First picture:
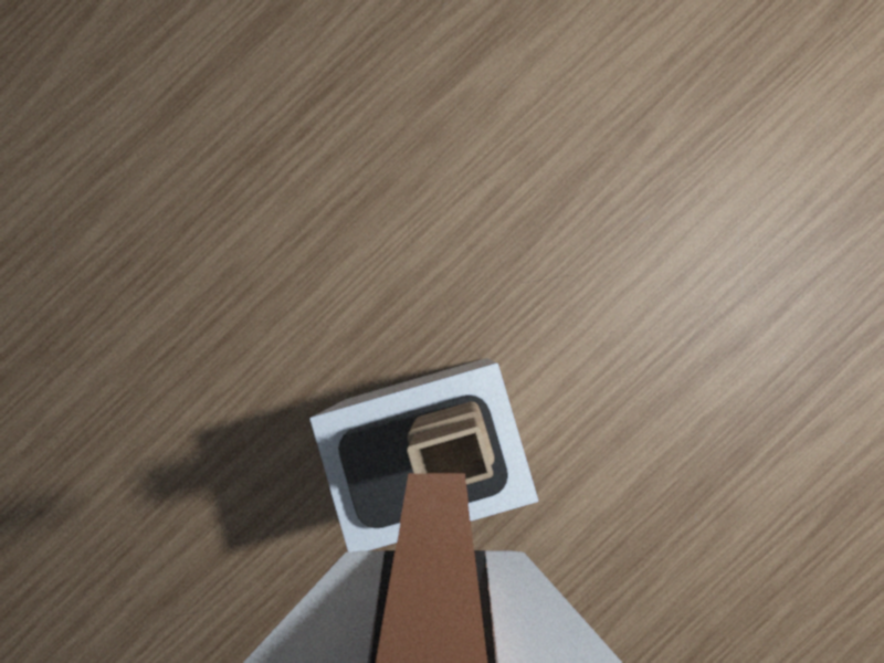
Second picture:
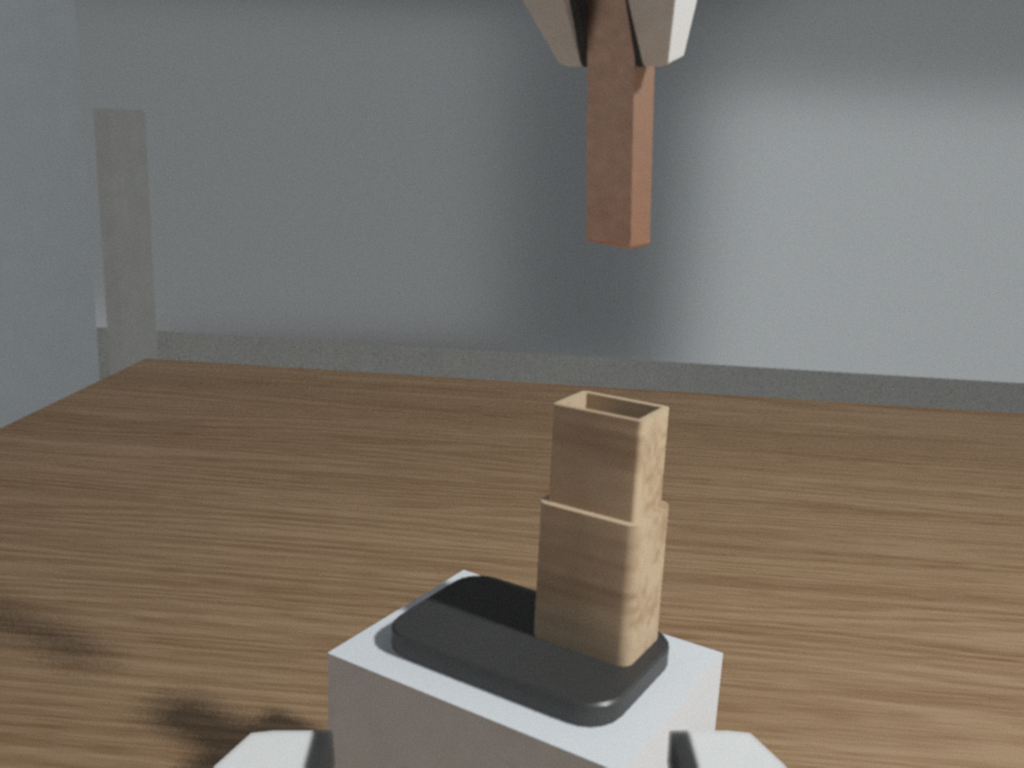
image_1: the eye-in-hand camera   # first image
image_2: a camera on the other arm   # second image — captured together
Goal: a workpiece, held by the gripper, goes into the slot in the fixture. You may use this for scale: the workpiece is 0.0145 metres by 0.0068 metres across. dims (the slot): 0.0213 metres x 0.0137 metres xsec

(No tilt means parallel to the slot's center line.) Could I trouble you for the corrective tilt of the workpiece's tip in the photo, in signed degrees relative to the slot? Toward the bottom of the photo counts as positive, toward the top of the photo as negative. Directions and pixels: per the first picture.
+6°
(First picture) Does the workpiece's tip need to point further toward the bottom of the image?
Yes
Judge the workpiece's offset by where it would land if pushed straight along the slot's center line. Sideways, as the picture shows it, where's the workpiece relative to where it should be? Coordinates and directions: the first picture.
Too far left
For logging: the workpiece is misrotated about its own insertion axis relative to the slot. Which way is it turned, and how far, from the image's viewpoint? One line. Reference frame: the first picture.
clockwise 16 degrees
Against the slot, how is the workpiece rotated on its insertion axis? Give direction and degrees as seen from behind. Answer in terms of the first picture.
Clockwise 16°
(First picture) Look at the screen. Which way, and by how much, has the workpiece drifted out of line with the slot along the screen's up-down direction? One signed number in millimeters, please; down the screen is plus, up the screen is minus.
-1.7 mm
